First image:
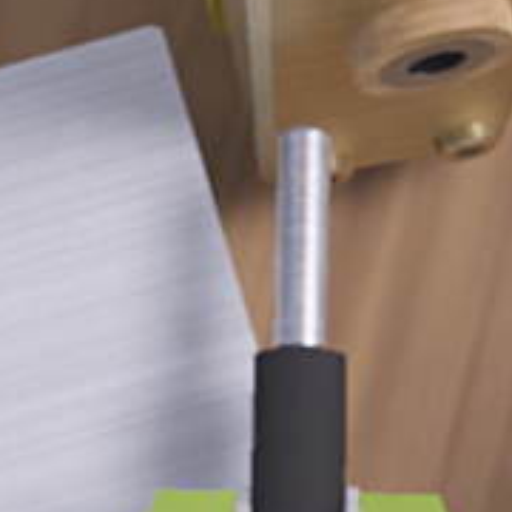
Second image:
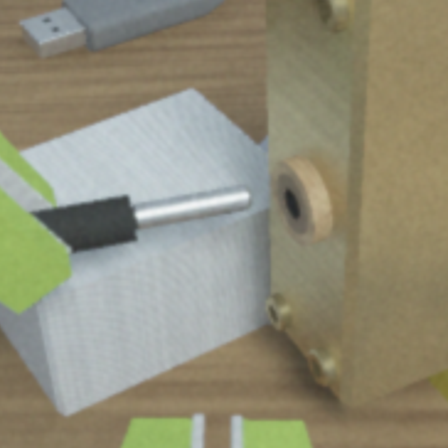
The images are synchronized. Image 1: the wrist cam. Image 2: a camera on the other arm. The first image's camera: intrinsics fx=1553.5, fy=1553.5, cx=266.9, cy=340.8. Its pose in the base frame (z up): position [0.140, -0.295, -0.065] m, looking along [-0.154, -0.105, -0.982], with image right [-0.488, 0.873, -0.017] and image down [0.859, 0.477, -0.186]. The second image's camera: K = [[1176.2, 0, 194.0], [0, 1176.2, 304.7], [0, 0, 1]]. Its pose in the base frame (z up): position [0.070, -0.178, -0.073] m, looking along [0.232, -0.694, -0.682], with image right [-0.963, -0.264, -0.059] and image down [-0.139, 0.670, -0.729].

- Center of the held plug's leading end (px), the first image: (304, 130)
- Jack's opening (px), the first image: (436, 63)
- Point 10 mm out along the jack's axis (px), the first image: (466, 187)
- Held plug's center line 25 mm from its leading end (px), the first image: (298, 446)
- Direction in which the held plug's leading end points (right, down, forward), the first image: [0.02, -0.98, 0.19]
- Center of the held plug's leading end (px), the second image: (249, 196)
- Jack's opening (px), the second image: (292, 204)
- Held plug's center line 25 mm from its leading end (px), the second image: (86, 226)
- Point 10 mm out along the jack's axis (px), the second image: (229, 226)
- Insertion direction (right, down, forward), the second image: [0.90, -0.33, 0.28]
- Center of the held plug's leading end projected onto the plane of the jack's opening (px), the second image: (258, 193)
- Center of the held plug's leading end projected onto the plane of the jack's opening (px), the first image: (300, 113)

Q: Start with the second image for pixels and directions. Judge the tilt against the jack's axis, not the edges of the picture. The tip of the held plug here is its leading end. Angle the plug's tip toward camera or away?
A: away

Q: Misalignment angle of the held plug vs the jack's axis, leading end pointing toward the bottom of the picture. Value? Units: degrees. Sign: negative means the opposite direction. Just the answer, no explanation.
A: +9

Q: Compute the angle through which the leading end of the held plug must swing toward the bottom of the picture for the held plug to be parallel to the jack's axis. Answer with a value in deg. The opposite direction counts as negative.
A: -9

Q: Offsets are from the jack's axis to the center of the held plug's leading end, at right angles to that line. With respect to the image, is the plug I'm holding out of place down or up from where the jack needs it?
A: up

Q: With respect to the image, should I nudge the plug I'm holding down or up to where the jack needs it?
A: down

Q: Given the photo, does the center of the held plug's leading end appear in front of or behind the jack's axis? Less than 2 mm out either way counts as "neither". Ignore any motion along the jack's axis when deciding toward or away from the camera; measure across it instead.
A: Behind

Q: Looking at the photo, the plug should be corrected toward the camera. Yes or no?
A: Yes

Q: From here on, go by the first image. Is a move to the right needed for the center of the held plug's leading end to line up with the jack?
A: Yes
